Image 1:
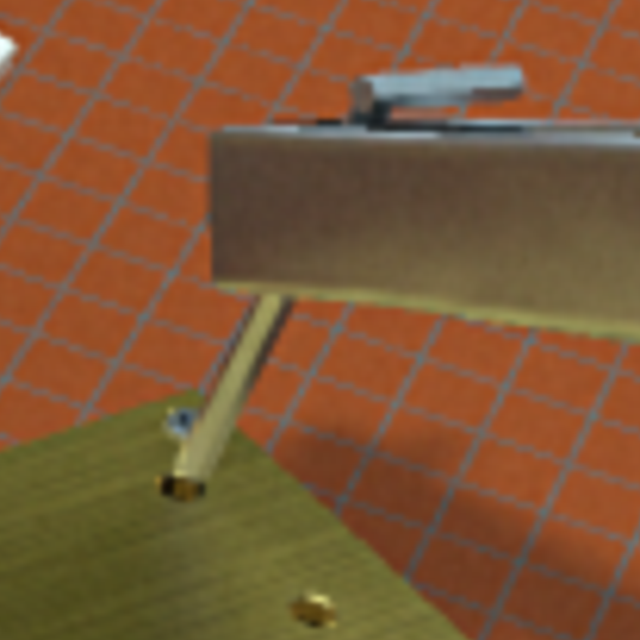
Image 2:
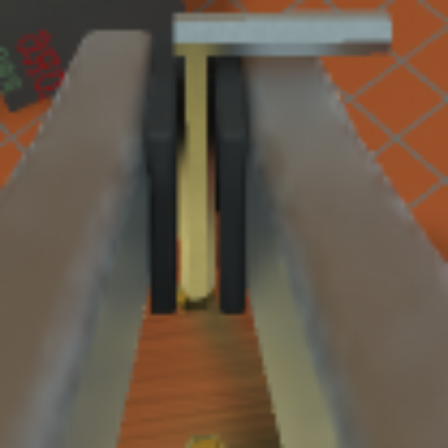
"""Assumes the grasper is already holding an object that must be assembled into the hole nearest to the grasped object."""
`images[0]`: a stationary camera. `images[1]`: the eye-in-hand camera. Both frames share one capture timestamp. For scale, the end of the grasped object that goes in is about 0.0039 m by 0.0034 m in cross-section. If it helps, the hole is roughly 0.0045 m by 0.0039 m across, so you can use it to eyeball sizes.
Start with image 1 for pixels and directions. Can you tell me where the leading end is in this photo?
(191, 470)
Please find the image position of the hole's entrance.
(181, 486)
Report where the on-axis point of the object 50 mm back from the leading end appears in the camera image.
(381, 84)
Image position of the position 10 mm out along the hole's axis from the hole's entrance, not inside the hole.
(198, 409)
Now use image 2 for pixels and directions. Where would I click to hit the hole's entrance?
(193, 294)
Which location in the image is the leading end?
(197, 286)
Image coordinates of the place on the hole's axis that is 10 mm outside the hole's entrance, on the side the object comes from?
(177, 248)
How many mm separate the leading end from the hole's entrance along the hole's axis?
1.8 mm
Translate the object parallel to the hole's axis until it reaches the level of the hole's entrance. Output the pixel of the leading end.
(200, 294)
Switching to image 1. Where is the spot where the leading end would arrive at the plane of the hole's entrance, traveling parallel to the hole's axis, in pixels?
(188, 484)
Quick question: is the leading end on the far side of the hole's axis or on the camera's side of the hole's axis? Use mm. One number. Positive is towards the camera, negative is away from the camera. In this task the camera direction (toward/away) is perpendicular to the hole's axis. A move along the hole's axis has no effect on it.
-0.5
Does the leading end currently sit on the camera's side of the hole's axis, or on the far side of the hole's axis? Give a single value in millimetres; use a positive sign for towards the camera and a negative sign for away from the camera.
-0.5
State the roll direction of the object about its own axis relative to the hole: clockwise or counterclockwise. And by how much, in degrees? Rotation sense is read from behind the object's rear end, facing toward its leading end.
Hard to tell from this view: somewhere between 10° clockwise and 25° counterclockwise. A closer look or another angle would help.
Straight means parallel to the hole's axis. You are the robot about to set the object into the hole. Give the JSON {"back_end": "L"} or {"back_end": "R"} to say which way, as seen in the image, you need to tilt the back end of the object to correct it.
{"back_end": "L"}
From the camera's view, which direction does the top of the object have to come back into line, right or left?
Left
